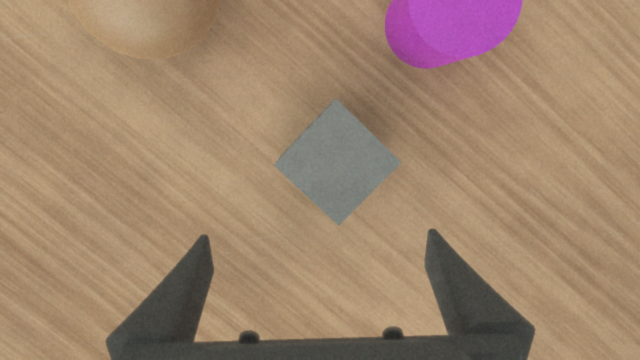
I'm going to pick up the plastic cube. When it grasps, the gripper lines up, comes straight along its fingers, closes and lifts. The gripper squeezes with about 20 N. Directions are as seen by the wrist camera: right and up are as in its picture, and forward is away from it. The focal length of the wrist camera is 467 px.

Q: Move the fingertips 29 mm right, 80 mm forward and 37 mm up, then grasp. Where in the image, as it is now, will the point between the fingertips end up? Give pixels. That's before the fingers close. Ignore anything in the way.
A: (375, 154)

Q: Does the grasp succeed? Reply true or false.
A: false

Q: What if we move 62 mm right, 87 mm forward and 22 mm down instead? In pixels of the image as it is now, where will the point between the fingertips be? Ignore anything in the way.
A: (436, 267)

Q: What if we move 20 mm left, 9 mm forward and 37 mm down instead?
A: (263, 347)

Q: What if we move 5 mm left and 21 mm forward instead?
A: (306, 242)

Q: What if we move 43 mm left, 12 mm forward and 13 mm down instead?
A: (202, 280)

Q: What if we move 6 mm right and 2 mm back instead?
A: (336, 251)

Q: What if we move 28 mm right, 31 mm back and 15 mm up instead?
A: (419, 214)

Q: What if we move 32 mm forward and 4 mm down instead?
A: (319, 247)
